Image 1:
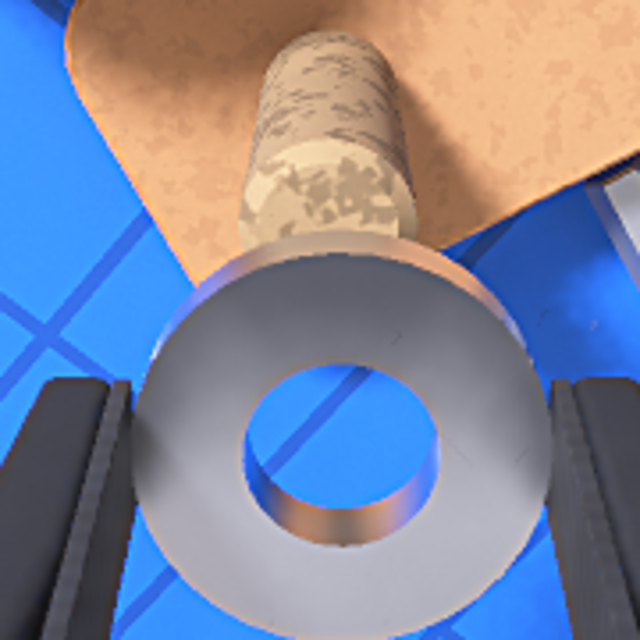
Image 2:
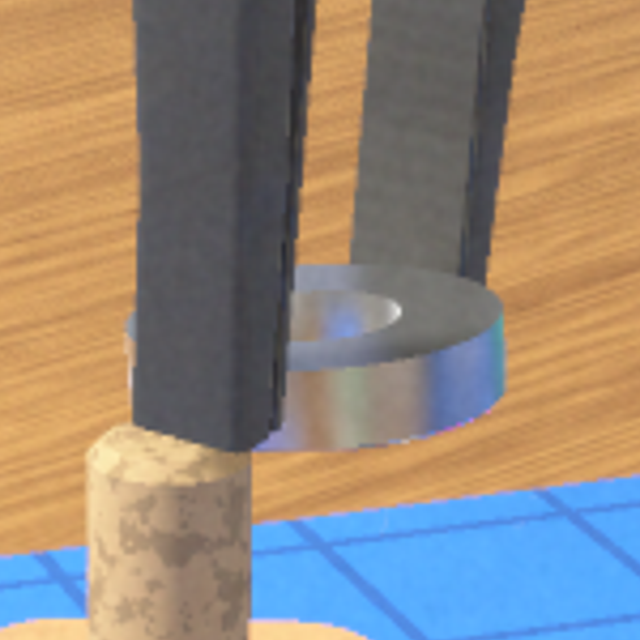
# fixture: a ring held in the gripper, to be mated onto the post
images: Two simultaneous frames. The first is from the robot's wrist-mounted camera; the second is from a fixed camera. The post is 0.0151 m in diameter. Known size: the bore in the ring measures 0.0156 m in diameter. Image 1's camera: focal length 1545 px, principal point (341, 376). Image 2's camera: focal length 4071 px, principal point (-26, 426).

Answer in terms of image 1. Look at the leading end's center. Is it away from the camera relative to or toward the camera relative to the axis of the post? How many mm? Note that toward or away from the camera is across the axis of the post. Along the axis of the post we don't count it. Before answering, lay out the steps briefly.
Image 1: leading end at (341, 423), post at (327, 232)
Image 2: leading end at (317, 395), post at (169, 439)
Let g be the gap along the axis, d the offset away from image 1's camera, and s the offset to the right in image 1
s ≈ 1.2 mm
In image 1 it looks 15.8 mm out along the axis: 0.32 g + 0.95 d - 0.01 s = 15.8
In image 2 it looks 4.0 mm out along the axis: 0.94 g - 0.17 d + 0.3 s = 4.0
Solving: g = 6.5 mm, d = 14.5 mm
So: Away, 14.5 mm

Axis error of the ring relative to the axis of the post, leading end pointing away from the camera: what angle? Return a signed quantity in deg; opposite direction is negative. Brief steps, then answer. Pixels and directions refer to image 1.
If it were straight, the ring would be seen about 26° from end-on
It's seen about 21° from end-on
Its rear end leans 26 - 21 = 5° toward the camera, so its leading end points away from the camera
So: 5

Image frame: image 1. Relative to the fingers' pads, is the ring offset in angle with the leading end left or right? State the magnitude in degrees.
0°
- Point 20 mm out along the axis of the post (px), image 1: (326, 322)
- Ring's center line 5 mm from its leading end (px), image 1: (341, 445)
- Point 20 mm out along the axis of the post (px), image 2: (170, 229)
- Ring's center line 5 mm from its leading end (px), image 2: (314, 341)
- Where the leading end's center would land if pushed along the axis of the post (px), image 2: (316, 463)
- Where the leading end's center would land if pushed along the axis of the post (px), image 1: (340, 390)

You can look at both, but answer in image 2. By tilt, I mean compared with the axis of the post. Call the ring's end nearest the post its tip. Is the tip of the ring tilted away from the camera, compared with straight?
No

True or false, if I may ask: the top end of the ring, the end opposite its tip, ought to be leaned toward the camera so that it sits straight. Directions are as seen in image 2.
True
